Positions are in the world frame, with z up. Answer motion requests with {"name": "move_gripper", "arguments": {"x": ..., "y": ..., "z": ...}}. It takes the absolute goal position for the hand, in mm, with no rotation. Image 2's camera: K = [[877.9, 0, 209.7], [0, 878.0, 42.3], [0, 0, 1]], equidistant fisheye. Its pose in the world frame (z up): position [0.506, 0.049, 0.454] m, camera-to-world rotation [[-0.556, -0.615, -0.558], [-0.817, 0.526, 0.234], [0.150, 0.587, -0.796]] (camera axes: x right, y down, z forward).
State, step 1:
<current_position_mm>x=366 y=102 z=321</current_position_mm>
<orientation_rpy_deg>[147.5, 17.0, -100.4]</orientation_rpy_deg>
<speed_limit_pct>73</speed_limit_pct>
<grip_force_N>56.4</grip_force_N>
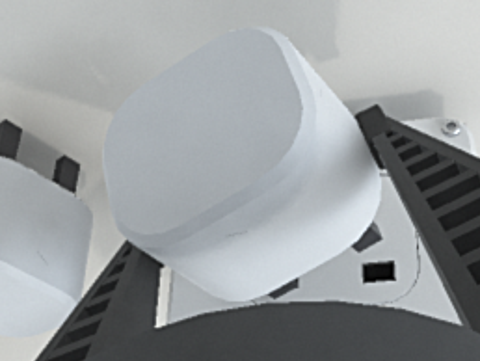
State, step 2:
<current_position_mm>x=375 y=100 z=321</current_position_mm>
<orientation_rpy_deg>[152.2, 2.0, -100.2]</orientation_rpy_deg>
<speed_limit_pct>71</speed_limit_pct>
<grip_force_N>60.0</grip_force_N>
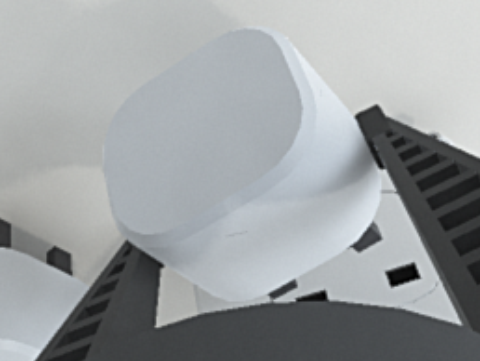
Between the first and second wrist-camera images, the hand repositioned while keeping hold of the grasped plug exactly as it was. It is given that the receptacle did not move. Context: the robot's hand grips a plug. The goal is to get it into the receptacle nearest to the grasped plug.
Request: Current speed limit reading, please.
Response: 71%
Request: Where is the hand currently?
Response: x=375 y=100 z=321
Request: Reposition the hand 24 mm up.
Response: {"name": "move_gripper", "arguments": {"x": 375, "y": 100, "z": 345}}
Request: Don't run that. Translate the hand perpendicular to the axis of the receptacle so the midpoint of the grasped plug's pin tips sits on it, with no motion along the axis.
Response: {"name": "move_gripper", "arguments": {"x": 373, "y": 94, "z": 321}}
